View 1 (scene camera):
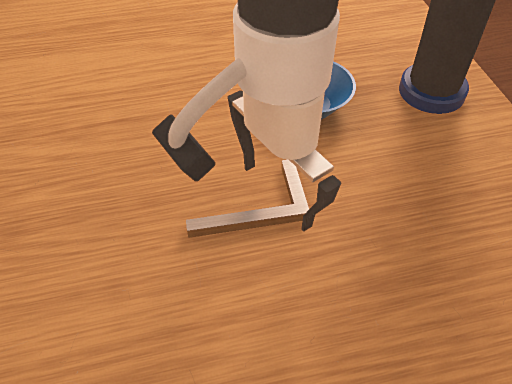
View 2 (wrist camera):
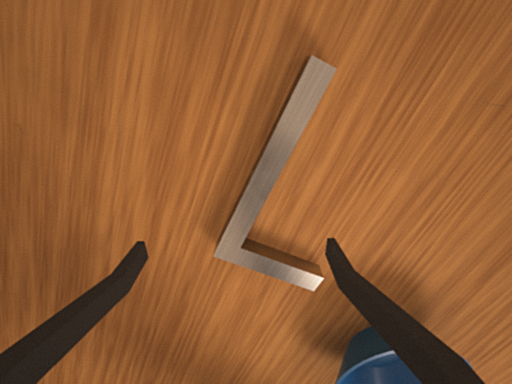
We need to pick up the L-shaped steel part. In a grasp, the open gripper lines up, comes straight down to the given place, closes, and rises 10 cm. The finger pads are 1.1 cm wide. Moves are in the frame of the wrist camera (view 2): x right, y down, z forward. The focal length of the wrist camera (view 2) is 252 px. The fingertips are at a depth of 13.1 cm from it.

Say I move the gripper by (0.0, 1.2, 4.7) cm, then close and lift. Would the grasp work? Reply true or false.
true

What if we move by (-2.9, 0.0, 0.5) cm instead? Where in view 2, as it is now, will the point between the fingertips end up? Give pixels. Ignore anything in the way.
(184, 247)

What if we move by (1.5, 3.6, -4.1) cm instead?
(269, 377)
